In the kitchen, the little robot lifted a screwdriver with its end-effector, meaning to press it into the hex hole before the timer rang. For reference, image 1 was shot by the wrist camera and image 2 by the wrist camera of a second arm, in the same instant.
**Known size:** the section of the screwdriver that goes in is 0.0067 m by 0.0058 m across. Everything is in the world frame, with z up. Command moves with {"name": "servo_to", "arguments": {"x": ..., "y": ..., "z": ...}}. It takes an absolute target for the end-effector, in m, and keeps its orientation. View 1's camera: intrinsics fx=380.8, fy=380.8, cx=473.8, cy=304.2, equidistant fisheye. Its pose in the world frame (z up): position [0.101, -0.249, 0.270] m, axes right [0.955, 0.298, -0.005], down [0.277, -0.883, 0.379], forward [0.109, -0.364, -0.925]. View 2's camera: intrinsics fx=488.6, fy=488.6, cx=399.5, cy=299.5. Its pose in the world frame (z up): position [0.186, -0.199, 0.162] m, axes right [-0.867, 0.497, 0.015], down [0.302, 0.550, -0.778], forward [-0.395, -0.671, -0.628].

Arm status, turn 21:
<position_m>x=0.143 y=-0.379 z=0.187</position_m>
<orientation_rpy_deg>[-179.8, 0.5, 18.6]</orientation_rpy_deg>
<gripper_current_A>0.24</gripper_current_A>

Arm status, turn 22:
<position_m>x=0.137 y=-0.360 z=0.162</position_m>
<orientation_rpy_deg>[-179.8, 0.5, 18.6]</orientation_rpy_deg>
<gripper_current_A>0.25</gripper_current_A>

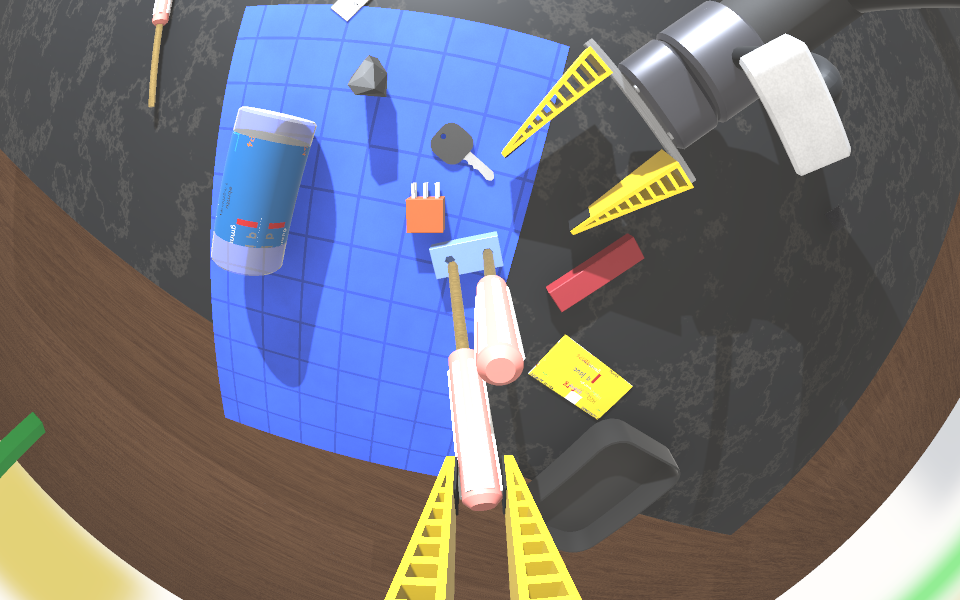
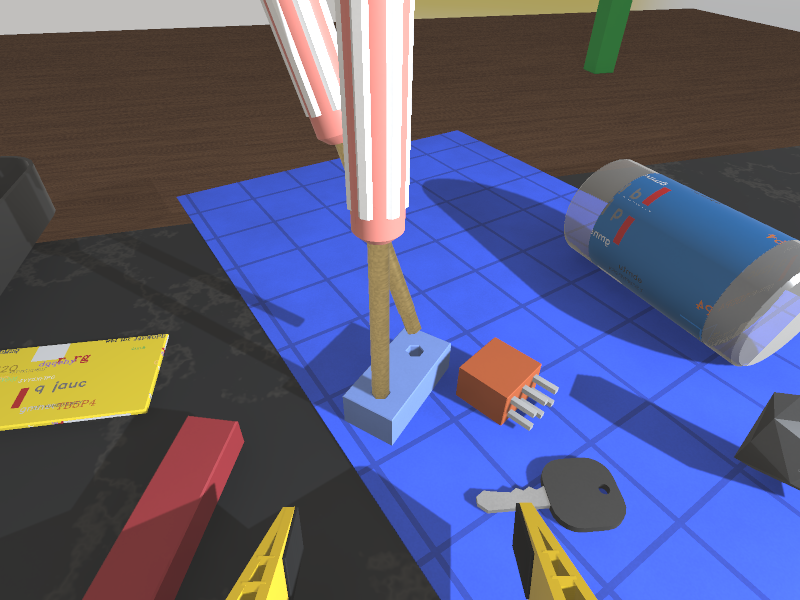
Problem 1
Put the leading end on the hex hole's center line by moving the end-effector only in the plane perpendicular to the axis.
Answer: {"name": "servo_to", "arguments": {"x": 0.135, "y": -0.362, "z": 0.162}}

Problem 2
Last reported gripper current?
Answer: 0.25 A

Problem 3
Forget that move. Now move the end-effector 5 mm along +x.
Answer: {"name": "servo_to", "arguments": {"x": 0.142, "y": -0.360, "z": 0.162}}

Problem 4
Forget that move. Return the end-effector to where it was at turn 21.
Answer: {"name": "servo_to", "arguments": {"x": 0.143, "y": -0.379, "z": 0.187}}
